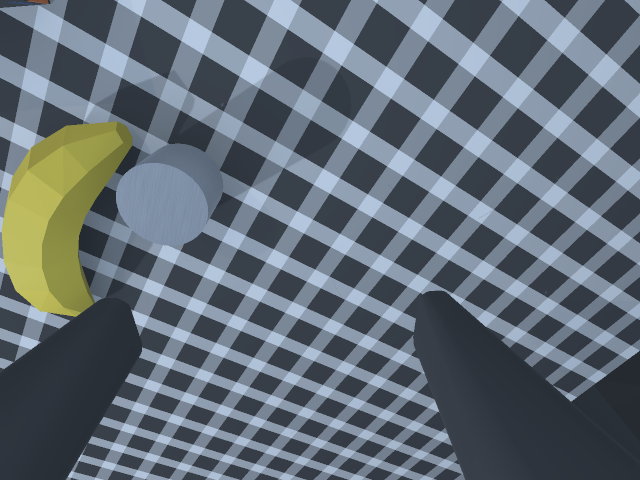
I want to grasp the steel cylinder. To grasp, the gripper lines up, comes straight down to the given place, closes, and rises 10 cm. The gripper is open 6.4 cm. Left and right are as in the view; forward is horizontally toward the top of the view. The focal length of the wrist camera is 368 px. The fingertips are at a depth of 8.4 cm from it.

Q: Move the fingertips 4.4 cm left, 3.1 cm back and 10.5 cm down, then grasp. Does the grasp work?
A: No

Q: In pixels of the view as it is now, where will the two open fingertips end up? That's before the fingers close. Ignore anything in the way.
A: (148, 233) and (272, 231)

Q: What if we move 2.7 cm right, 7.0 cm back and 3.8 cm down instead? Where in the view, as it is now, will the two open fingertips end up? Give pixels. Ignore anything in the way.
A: (281, 392) and (436, 388)
